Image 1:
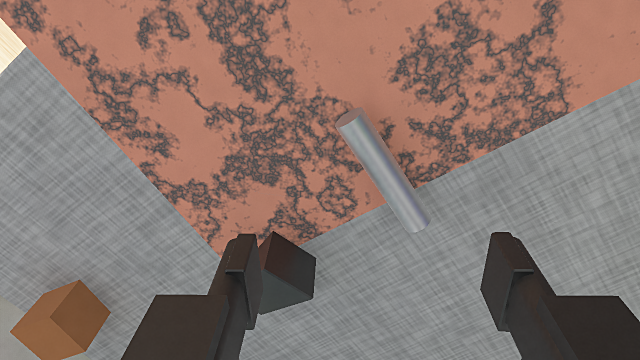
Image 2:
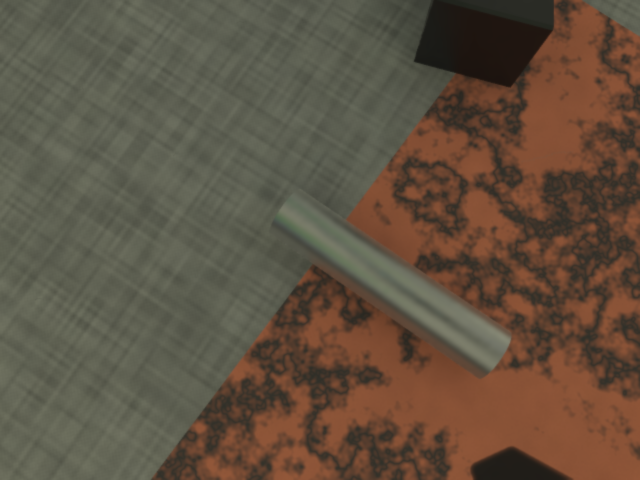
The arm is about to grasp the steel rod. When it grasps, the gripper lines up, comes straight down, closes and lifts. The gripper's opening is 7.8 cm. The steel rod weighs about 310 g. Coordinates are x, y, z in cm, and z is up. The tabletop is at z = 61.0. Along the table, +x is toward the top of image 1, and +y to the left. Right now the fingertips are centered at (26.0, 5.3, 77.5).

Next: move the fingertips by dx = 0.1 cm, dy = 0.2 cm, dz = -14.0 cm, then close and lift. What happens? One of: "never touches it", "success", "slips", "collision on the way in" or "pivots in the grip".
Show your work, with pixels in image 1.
Open fingertips: (292, 121) and (412, 119)
Their height above the table: 2.5 cm
Way in: clear.
Between the pads: nothing. They close 0.3 cm short of it.
Answer: never touches it
